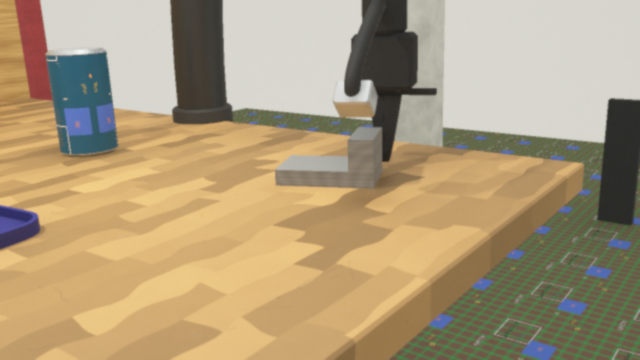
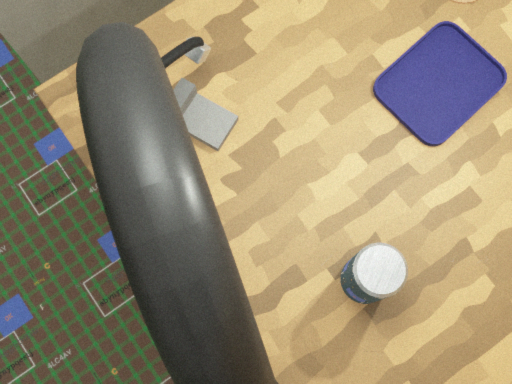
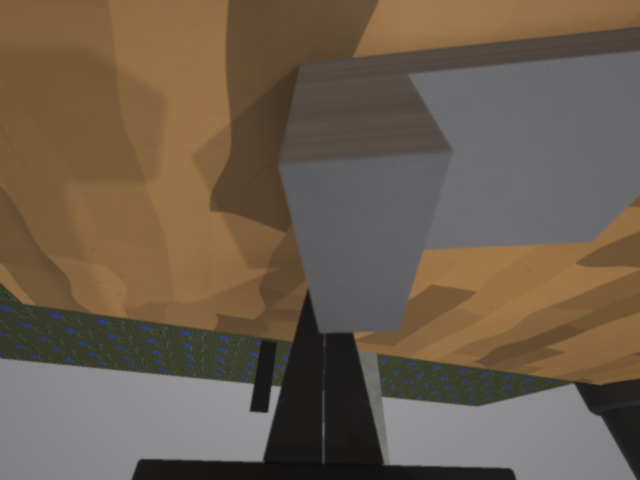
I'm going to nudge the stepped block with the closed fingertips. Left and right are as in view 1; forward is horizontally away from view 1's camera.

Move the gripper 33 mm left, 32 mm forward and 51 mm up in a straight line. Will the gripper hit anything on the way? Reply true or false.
false
